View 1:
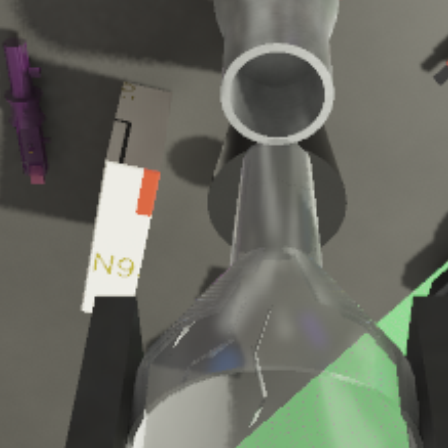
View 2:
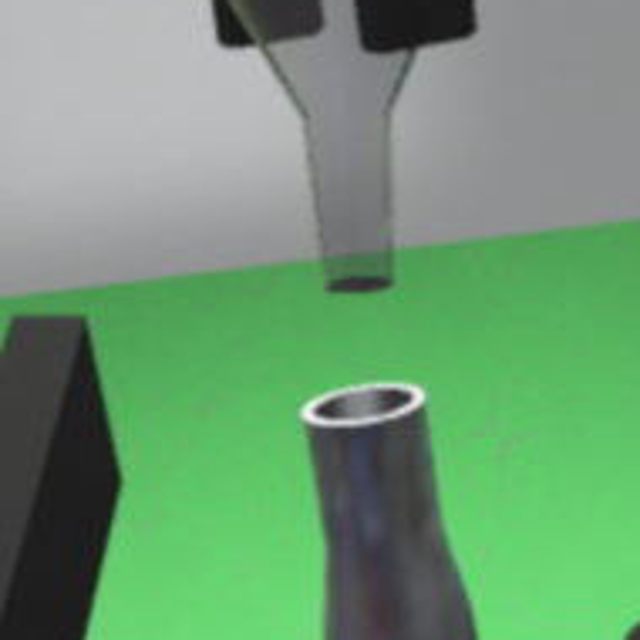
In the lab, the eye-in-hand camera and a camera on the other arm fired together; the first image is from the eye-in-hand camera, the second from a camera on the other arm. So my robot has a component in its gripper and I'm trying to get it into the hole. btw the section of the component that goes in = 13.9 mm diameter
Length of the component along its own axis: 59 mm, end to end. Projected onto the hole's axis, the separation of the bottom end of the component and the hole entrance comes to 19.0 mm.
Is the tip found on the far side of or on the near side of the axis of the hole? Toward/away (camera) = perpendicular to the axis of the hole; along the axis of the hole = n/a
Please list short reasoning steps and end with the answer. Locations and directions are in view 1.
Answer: View 1: tip at (276, 166), hole at (277, 96)
View 2: tip at (358, 286), hole at (363, 403)
Let g be the gap along the axis, d the offset away from view 1's camera, and s the offset to the right in view 1
s ≈ -0.2 mm
In view 1 it looks 11.2 mm out along the axis: 0.48 g + 0.88 d = 11.2
In view 2 it looks 18.4 mm out along the axis: 0.96 g + 0.16 d + 0.25 s = 18.4
Solving: g = 18.8 mm, d = 2.5 mm
Answer: Far side

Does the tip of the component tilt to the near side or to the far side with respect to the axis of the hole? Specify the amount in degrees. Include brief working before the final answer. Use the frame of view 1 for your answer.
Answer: If it were straight, the component would be seen about 33° from end-on
It's seen about 38° from end-on
Its back end leans 38 - 33 = 5° to the far side, so its tip points to the near side
Answer: 5° to the near side
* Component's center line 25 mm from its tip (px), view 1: (275, 272)
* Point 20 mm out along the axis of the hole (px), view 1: (277, 157)
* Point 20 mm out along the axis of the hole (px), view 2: (344, 283)
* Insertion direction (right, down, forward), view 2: [0.12, 0.95, 0.29]
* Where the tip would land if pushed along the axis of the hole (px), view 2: (376, 399)
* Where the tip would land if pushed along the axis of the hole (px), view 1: (276, 108)
